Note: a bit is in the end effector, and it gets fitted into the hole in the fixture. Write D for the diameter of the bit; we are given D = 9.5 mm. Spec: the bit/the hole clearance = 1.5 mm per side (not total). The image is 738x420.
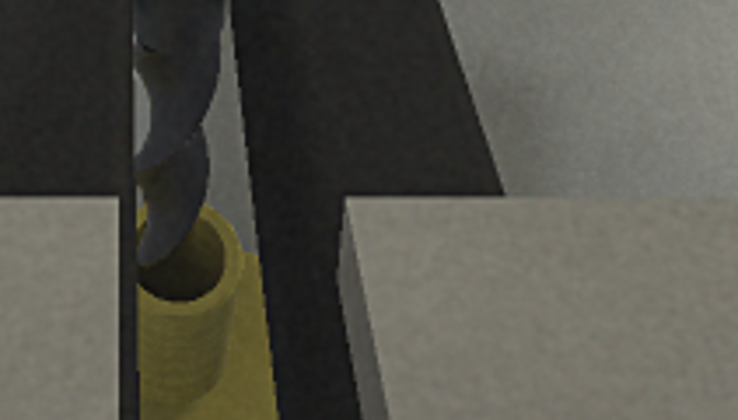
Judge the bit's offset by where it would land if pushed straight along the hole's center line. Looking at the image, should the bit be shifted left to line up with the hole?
No
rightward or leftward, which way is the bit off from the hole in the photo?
leftward
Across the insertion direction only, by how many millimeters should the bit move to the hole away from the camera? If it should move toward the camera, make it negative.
+2.1 mm
